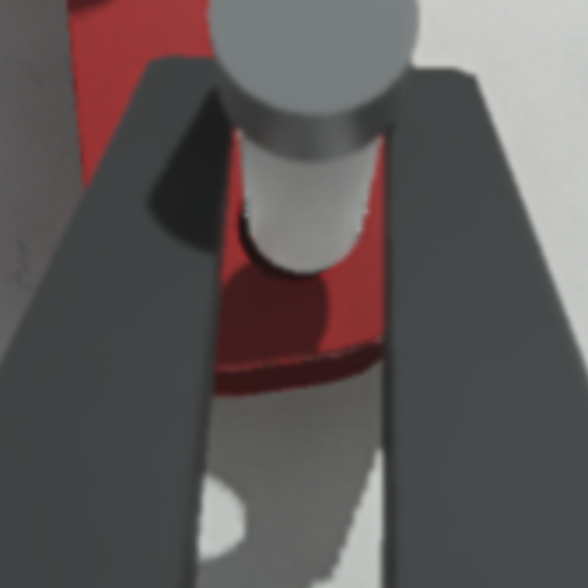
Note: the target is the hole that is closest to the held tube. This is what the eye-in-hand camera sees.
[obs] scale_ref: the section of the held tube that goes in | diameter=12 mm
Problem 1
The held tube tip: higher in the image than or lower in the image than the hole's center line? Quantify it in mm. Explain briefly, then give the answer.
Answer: Leading end at [305, 219], hole at [293, 226]
Gap along the axis ≈ 6.3 mm
Pushed straight in, it lands at [304, 232]
Its miss has a component of 6.4 px down in the image
Scale that way ≈ 8.59 px/mm
Offset = 6.4 / 8.59 = 0.7 mm
Final answer: lower, 0.7 mm
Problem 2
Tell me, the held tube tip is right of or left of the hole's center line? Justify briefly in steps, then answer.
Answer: Leading end at [305, 219], hole at [293, 226]
Gap along the axis ≈ 6.3 mm
Pushed straight in, it lands at [304, 232]
Its miss has a component of 11.1 px right
Scale that way ≈ 9.12 px/mm
Offset = 11.1 / 9.12 = 1.2 mm
Final answer: right
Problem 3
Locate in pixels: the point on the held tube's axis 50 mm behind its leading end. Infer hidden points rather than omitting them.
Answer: [312, 57]
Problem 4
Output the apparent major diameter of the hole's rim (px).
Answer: 114 px
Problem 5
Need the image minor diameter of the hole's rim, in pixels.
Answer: 107 px
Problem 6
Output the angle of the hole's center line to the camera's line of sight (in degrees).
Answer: 14°
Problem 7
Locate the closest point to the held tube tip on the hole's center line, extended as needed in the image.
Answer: [293, 212]
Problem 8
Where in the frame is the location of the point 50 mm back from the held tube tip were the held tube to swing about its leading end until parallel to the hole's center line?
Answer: [312, 57]
